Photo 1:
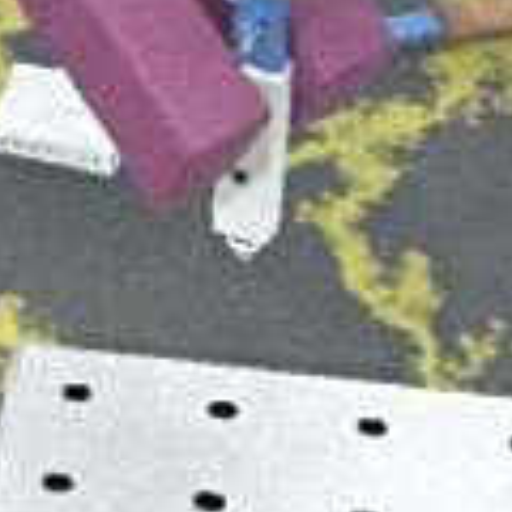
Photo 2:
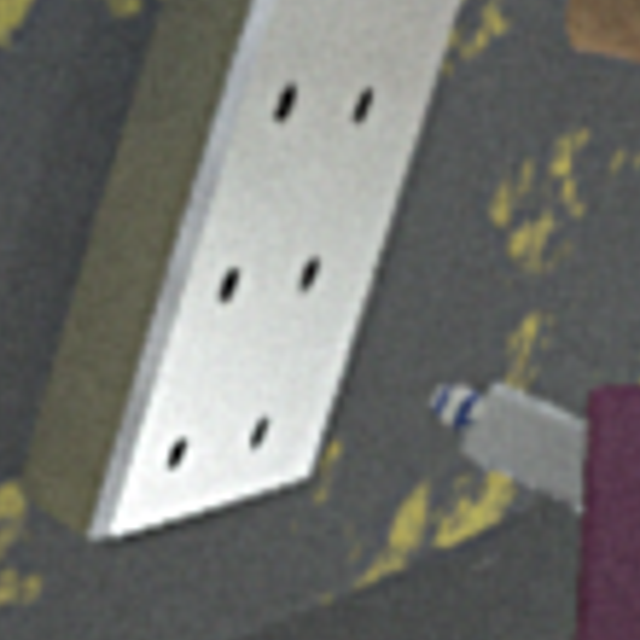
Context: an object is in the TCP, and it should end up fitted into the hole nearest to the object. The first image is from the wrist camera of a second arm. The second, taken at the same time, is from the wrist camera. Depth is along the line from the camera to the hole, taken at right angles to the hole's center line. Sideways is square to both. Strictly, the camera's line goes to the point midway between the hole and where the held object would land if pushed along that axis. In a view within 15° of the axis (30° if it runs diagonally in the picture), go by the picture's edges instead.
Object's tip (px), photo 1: (243, 253)
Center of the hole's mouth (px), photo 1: (222, 409)
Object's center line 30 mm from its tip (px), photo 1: (258, 48)
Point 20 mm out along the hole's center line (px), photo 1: (229, 311)
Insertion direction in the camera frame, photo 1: [0.03, 0.58, 0.82]
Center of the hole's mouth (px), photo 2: (228, 285)
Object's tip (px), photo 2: (436, 398)
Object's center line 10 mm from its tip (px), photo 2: (539, 445)
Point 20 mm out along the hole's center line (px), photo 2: (406, 374)
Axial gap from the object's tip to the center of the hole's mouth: 25.4 mm
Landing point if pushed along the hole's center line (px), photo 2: (202, 280)
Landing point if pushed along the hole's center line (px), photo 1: (233, 382)
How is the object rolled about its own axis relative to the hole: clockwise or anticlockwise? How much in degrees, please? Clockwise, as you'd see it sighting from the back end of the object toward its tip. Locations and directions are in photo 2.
Hard to tell from this view: somewhere between 47° clockwise and 6° clockwise. I'd look again from closer, or from another side.
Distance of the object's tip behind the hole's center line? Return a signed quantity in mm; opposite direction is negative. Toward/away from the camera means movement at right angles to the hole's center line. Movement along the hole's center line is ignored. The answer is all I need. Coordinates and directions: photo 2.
-4.6
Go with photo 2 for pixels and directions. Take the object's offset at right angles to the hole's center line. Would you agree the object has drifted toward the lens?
Yes
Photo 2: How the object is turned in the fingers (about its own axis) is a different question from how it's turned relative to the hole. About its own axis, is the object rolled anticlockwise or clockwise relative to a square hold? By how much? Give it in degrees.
Unclear from this view: probably between 9° clockwise and 33° anticlockwise. A closer look or another angle would help.
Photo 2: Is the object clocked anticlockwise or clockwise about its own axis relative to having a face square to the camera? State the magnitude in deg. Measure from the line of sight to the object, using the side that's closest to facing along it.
Hard to tell from this view: probably between 21° clockwise and 44° anticlockwise. I'd look again from closer, or from another side.
